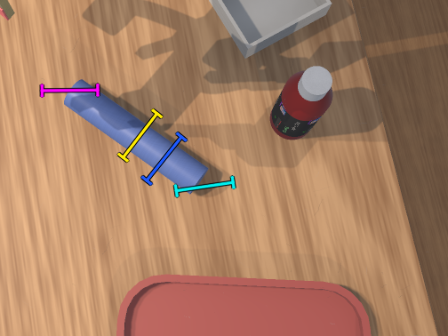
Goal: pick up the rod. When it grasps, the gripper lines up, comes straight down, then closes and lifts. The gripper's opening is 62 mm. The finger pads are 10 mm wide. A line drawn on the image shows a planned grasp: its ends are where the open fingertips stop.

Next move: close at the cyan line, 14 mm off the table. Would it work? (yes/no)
no
